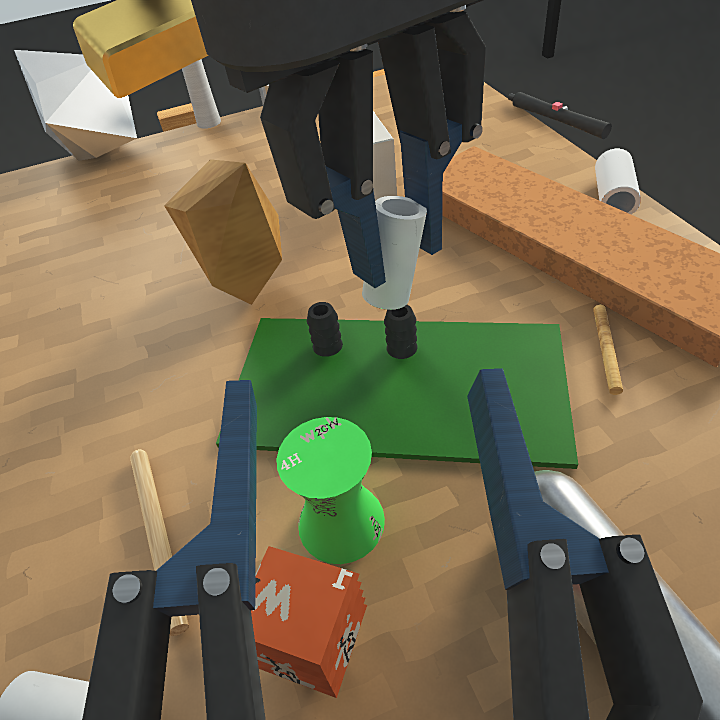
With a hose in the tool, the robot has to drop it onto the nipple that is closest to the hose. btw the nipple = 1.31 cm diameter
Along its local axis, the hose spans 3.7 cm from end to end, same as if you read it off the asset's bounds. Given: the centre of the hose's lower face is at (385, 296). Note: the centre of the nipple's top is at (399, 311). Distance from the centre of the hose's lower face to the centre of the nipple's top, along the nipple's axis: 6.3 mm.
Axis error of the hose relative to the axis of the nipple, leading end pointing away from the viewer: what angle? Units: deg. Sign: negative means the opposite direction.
-8

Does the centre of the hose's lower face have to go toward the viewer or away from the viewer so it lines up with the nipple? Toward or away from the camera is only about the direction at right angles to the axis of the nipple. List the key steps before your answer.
Leading end at (385, 296), nipple at (399, 311)
Gap along the axis ≈ 6.3 mm
Pushed straight on, it lands at (386, 308)
Its miss has a component of 4.3 px away from the viewer
Scale that way ≈ 1.7 px/mm
Offset = 4.3 / 1.7 = 2.5 mm
So: Toward

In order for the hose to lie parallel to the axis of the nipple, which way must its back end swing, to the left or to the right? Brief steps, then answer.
Leading end at (385, 296)
30 mm back along its center line: (397, 226)
If it were straight, that would be at (379, 232)
The difference has a component of 18.2 px to the right
At about 2.82 px/mm, that's 18.2 / 2.82 = 6.5 mm
Its back end leans asin(6.5 / 30) = 13° that way, so its leading end points to the left
So: Left

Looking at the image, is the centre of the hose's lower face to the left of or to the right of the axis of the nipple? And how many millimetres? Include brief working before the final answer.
Leading end at (385, 296), nipple at (399, 311)
Gap along the axis ≈ 6.3 mm
Pushed straight on, it lands at (386, 308)
Its miss has a component of 12.7 px to the left
Scale that way ≈ 2.52 px/mm
Offset = 12.7 / 2.52 = 5.0 mm
So: Left, 5.0 mm

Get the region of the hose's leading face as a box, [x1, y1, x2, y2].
[361, 283, 408, 310]

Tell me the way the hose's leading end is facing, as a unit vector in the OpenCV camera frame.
[-0.12, 0.77, 0.63]

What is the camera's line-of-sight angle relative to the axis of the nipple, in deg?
47 deg
